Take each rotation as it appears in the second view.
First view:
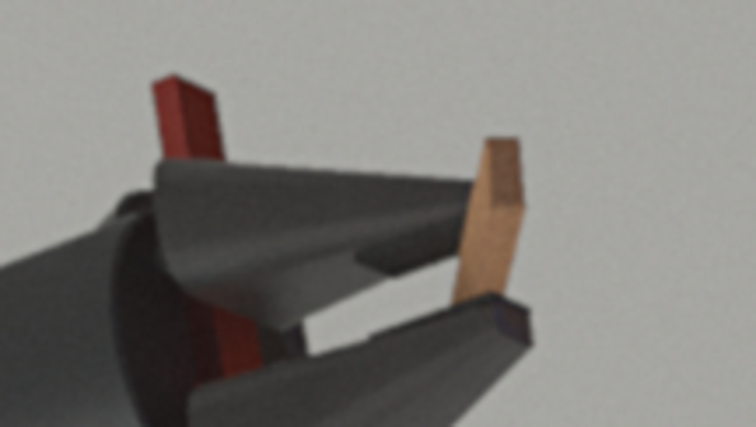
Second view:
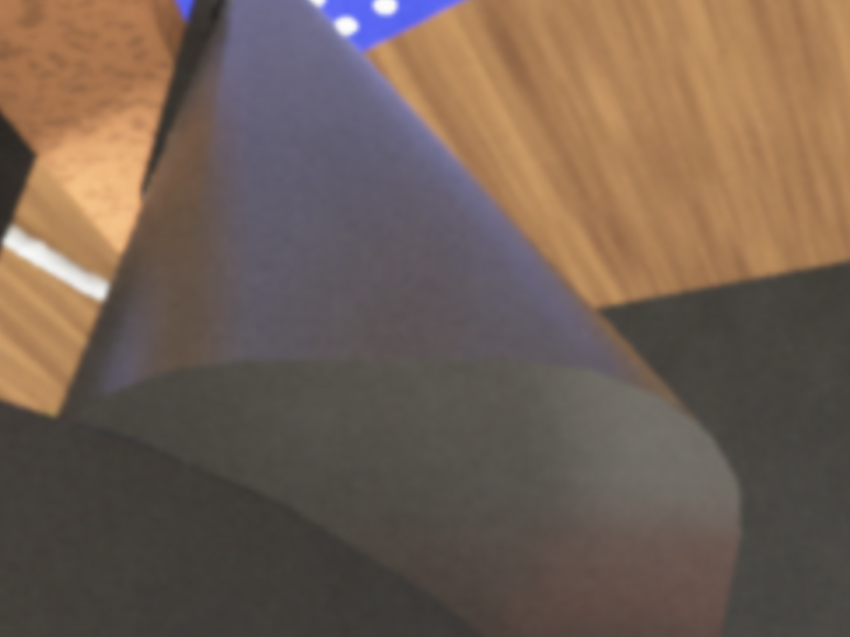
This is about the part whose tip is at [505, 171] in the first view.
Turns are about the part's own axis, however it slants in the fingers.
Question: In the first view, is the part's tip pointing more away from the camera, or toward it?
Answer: Toward
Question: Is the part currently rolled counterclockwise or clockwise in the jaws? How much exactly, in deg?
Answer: 6 degrees counterclockwise
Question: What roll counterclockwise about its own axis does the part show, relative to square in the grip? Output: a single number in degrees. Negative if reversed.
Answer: 6
